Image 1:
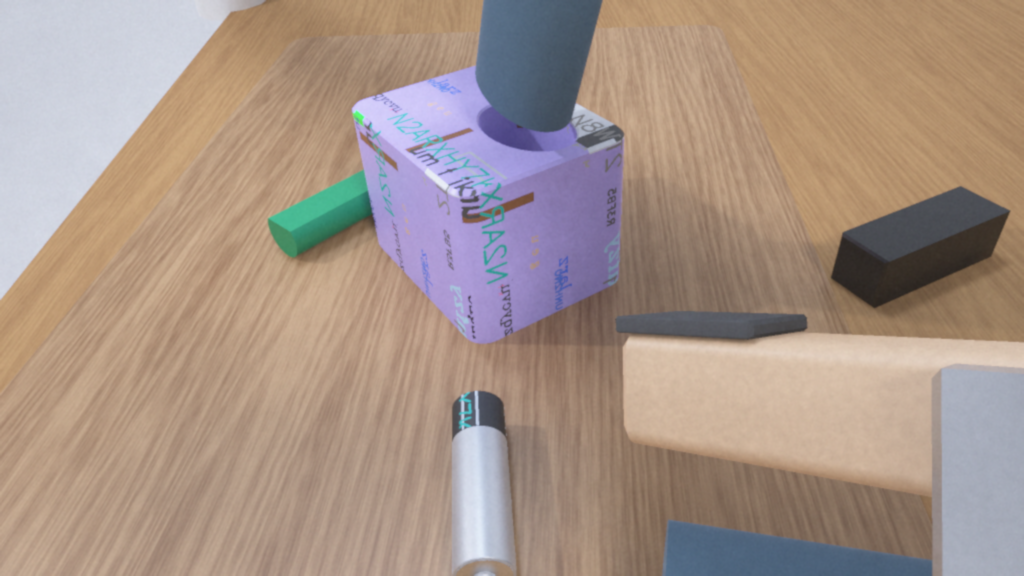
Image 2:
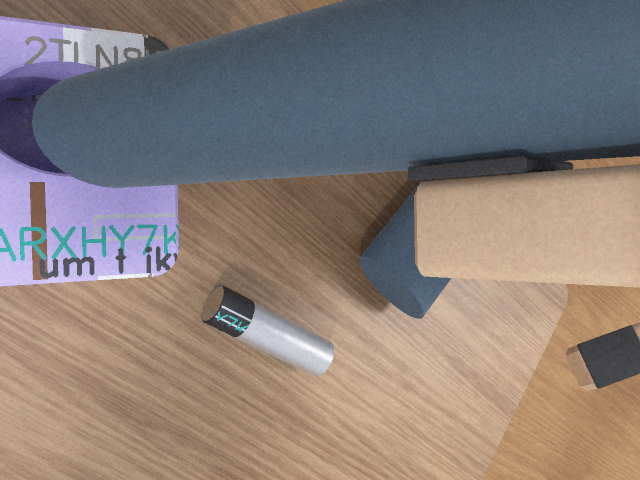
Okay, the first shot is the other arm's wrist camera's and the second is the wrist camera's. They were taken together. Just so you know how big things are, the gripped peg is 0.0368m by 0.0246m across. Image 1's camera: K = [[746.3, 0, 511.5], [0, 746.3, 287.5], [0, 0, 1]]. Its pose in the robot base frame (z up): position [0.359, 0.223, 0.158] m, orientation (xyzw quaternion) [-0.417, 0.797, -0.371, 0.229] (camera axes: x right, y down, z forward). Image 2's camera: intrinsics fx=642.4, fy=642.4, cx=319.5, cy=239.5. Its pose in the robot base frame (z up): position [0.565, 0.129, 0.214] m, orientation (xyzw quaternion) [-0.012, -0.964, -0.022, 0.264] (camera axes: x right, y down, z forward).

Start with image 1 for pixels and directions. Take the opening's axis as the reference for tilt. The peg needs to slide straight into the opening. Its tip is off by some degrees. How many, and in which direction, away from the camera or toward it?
16.3 degrees, away from the camera.

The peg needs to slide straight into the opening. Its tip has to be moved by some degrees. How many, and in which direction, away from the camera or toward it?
16.3 degrees, toward the camera.

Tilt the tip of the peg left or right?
Right

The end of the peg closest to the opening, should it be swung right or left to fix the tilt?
It should be swung right.

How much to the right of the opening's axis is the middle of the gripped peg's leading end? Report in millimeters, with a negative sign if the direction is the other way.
0

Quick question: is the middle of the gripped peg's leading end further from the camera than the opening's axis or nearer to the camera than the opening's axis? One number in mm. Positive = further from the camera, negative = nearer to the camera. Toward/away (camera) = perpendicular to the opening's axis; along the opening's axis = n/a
-8

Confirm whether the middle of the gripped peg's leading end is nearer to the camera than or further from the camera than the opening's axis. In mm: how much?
8 mm nearer
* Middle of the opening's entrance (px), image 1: (526, 124)
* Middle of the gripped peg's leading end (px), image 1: (523, 89)
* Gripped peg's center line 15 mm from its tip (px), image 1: (531, 46)
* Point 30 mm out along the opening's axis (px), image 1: (522, 27)
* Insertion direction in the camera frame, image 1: [0.06, 0.78, 0.62]
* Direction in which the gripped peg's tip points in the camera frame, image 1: [-0.13, 0.58, 0.81]
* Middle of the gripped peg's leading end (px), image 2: (114, 131)
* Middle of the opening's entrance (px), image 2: (72, 118)
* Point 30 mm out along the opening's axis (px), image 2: (100, 98)
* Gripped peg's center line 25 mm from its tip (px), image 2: (186, 120)
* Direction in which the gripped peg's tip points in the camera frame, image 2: [-0.77, -0.02, 0.64]
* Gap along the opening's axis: 15 mm
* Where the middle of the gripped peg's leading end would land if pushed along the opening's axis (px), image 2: (100, 138)
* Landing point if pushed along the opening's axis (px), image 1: (525, 135)

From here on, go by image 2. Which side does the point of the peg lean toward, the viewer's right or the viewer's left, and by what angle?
The viewer's left, 19.4°

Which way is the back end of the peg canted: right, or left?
It's canted right.

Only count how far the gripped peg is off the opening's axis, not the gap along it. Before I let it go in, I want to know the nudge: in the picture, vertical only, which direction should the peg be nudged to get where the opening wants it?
Up
